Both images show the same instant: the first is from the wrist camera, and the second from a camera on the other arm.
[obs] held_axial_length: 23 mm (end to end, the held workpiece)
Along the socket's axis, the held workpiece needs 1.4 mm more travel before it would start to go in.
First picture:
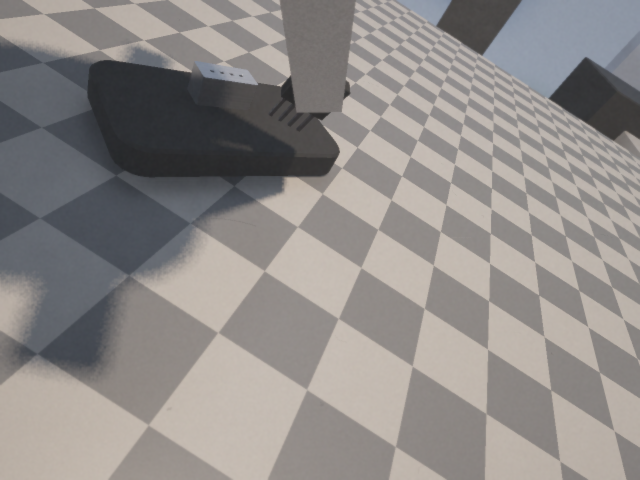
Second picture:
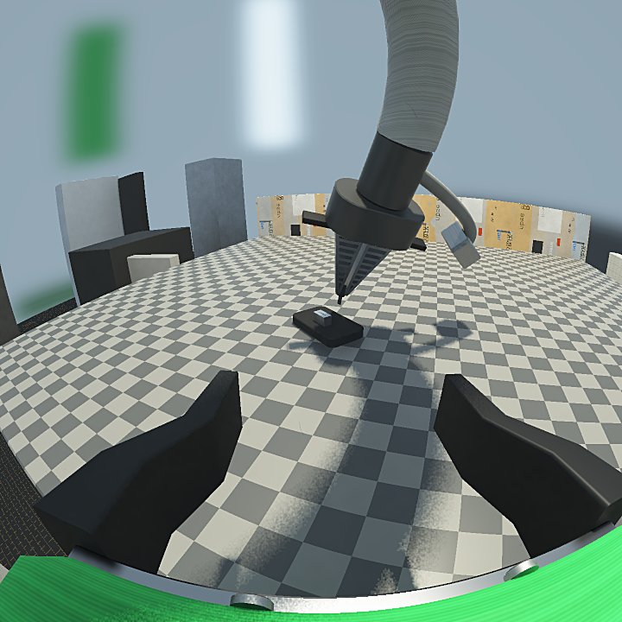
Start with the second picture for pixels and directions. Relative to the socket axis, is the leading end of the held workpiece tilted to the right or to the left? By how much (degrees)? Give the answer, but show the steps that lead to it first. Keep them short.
Leading end at (338, 304)
10 mm back along its center line: (340, 295)
If it were straight, that would be at (338, 295)
The difference has a component of 1.9 px to the right
At about 0.9 px/mm, that's 1.9 / 0.9 = 2.1 mm
Its back end leans asin(2.1 / 10) = 12° that way, so its leading end points to the left
=> 12° left
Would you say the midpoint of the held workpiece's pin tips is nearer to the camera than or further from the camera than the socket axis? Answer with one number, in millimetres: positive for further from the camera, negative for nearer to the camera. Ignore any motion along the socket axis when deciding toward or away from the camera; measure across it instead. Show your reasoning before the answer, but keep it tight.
The second picture: leading end at (338, 304), socket at (322, 313)
The first picture: leading end at (284, 122), socket at (227, 73)
Let g be the gap along the axis, d the offset away from the second picture's camera, and s the offset to the right in the second picture
s ≈ 18.3 mm
In the second picture it looks 9.7 mm out along the axis: 0.92 g + 0.39 d - 0.01 s = 9.7
In the first picture it looks 20.6 mm across the axis (right is positive): 1.0 d - 0.08 s = 20.6
Solving: g = 1.4 mm, d = 22.1 mm
=> +22.1
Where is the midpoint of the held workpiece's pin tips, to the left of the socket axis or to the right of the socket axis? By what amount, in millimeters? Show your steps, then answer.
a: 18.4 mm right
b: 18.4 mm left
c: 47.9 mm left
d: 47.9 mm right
Leading end at (338, 304), socket at (322, 313)
Gap along the axis ≈ 1.4 mm
Pushed straight in, it lands at (338, 305)
Its miss has a component of 16.9 px to the right
Scale that way ≈ 0.92 px/mm
Offset = 16.9 / 0.92 = 18.4 mm
=> a
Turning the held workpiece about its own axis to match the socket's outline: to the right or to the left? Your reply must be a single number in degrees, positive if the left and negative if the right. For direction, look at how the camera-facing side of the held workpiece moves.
-23
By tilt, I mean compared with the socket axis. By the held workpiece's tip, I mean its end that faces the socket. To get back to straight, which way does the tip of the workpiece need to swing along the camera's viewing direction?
Away from the camera
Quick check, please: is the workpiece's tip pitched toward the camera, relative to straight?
Yes
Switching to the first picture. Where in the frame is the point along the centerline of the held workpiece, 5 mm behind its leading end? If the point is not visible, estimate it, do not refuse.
(293, 112)
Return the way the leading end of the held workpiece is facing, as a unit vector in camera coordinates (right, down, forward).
[-0.62, 0.40, 0.68]
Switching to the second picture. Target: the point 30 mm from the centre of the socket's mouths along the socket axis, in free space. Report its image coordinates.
(321, 286)
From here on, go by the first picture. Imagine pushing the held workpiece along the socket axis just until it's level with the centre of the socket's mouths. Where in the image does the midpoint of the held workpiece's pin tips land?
(282, 126)
